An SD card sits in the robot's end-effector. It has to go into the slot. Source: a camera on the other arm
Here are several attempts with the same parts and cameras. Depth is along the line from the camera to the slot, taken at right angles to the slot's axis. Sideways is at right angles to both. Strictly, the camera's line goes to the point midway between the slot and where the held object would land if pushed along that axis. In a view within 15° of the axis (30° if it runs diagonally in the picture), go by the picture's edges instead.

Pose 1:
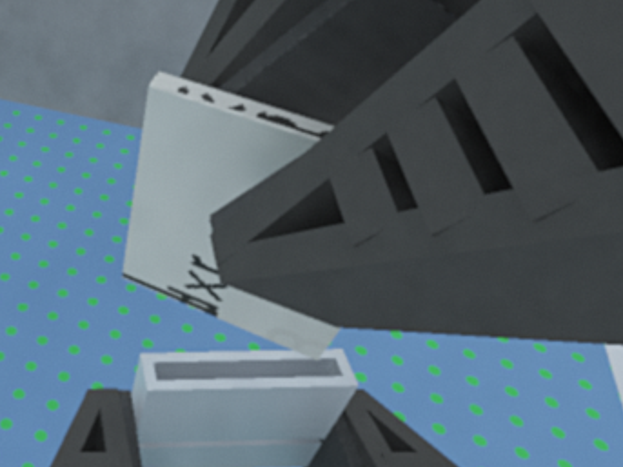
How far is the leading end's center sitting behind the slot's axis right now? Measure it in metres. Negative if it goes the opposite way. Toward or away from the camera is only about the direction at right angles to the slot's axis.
-0.0034
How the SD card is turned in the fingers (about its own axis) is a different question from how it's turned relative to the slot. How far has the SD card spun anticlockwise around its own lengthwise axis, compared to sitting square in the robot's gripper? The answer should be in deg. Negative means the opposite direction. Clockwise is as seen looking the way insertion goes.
-30
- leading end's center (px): (217, 310)
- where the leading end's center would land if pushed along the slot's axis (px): (198, 371)

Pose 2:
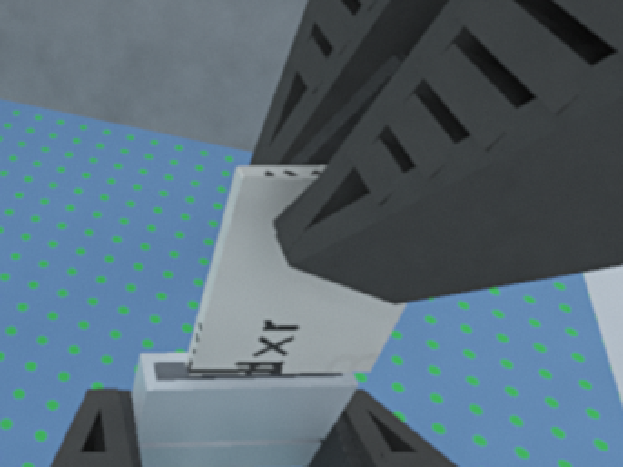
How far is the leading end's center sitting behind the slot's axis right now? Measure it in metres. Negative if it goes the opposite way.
0.0021
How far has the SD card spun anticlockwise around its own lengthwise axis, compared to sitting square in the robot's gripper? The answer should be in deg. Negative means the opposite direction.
0
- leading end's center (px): (276, 367)
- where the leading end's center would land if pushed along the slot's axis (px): (276, 369)

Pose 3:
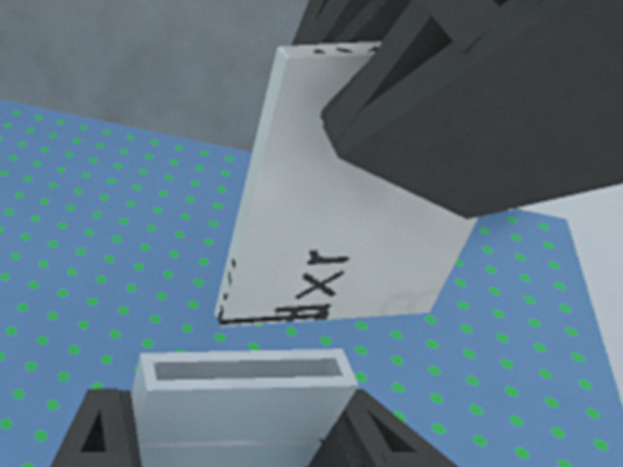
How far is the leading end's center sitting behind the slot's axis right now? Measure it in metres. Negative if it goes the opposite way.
-0.0008
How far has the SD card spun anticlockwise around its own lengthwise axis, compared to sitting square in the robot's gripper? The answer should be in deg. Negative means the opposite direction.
7
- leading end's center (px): (321, 314)
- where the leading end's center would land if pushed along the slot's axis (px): (282, 391)

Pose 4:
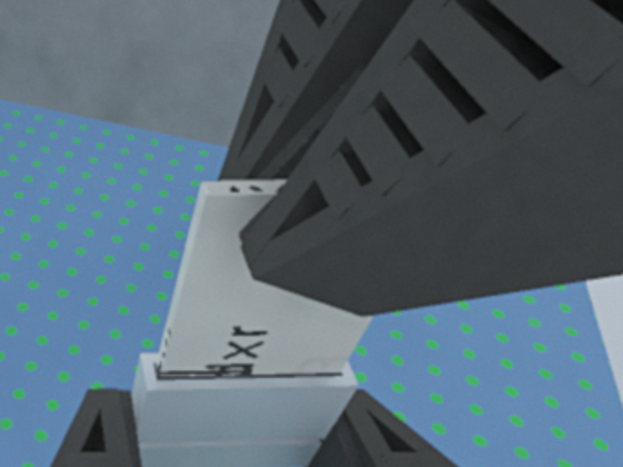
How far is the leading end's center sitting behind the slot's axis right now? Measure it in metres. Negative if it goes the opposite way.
0.0000
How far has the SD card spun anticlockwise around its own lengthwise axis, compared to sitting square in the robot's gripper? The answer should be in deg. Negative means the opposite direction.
0
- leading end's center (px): (247, 368)
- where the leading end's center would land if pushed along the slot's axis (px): (247, 369)

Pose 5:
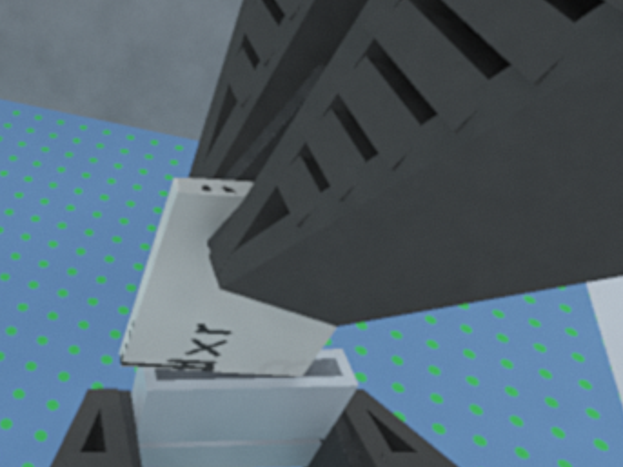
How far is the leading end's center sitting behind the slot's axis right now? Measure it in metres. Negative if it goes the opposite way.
-0.0025
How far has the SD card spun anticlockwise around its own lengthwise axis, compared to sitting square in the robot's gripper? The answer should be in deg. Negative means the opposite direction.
-3
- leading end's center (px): (210, 365)
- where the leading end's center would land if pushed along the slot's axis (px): (208, 369)

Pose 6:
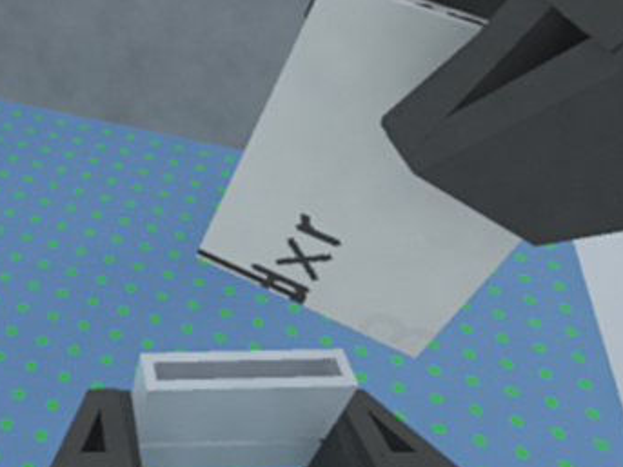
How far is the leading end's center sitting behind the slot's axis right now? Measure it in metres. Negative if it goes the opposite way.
-0.0037
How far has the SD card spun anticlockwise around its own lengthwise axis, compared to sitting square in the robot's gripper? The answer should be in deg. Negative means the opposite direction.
-31
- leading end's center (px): (301, 299)
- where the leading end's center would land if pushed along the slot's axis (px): (256, 398)

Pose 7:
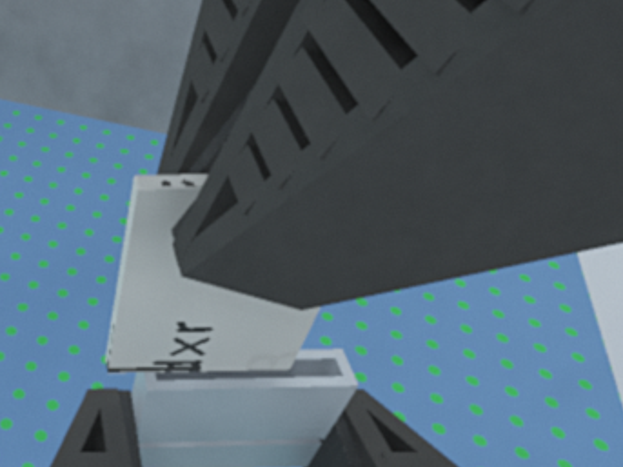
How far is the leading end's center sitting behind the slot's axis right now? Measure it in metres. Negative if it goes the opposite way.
-0.0033
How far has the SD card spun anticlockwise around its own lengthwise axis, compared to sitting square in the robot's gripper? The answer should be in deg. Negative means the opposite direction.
0
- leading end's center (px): (196, 365)
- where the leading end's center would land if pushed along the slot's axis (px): (195, 369)

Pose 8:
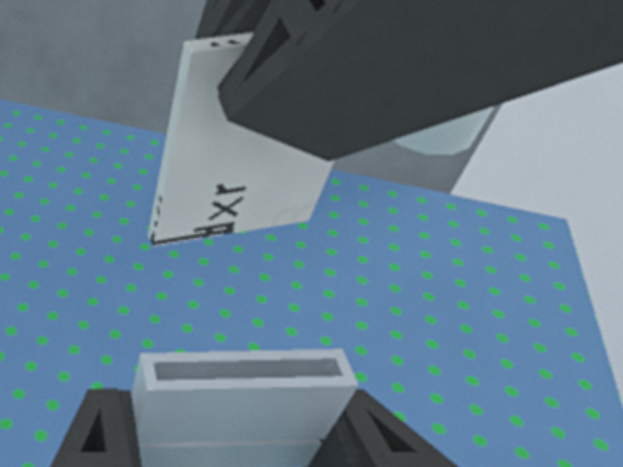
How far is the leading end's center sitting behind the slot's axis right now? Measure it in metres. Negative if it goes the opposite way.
0.0175
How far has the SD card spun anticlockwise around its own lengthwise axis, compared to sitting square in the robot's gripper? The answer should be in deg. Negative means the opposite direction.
10
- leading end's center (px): (228, 229)
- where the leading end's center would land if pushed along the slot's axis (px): (218, 262)
